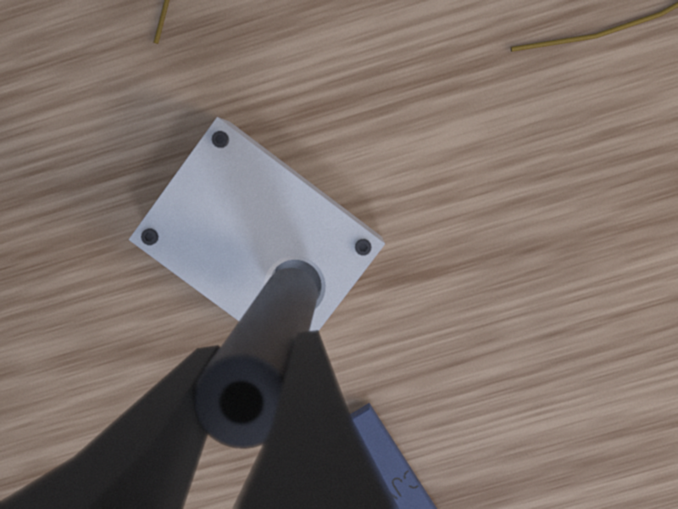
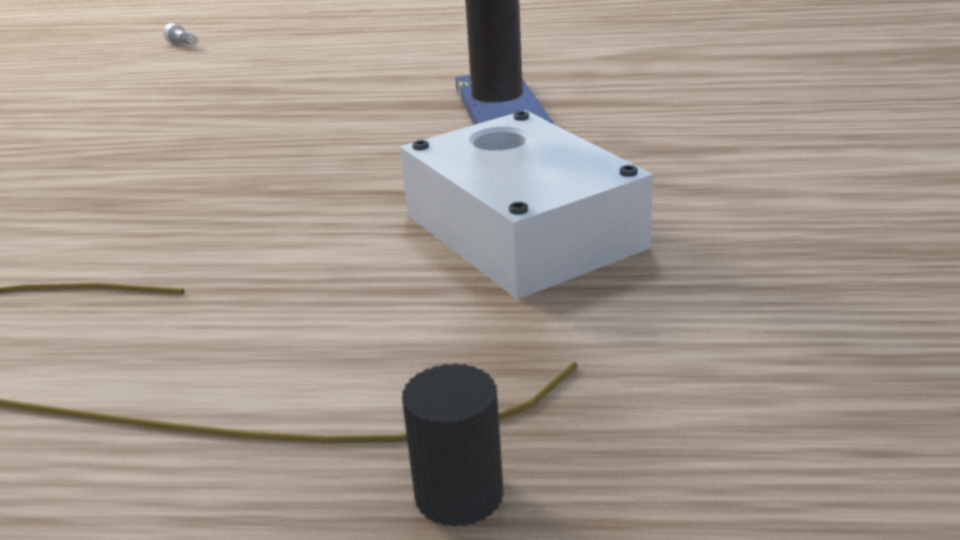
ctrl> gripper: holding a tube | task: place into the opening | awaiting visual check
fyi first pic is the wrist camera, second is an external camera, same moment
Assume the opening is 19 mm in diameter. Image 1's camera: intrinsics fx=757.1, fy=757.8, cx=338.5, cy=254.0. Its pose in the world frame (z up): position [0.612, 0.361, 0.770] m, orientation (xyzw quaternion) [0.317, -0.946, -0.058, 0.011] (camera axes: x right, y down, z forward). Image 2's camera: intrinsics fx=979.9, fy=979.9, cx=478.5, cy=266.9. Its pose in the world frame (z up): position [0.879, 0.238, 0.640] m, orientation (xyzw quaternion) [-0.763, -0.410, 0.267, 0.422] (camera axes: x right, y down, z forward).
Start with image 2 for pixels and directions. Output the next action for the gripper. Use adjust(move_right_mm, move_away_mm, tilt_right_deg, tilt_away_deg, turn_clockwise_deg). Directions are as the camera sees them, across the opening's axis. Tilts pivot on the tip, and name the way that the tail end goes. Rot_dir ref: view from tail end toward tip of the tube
adjust(-0.1, 0.0, 0, 0, 0)
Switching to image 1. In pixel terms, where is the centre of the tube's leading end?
x=291, y=294
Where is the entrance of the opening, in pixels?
x=294, y=286
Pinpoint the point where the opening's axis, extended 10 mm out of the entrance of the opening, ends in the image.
x=292, y=291
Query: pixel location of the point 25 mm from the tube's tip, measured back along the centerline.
x=284, y=308
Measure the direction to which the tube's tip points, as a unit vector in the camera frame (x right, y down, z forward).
[0.02, -0.12, 0.99]
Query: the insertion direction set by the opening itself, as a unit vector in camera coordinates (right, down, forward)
[0.01, -0.12, 0.99]
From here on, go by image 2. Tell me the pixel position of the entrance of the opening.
x=499, y=138
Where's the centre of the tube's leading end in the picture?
x=497, y=93
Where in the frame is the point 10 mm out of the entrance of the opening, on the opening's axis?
x=497, y=111
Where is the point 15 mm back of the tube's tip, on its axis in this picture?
x=494, y=51
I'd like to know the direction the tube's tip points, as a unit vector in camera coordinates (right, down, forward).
[0.06, 0.87, 0.50]
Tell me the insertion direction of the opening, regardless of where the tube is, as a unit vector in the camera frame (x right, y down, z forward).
[0.06, 0.86, 0.50]
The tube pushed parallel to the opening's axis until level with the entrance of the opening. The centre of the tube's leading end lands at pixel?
x=499, y=138
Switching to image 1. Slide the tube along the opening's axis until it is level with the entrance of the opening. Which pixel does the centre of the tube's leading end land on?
x=294, y=286
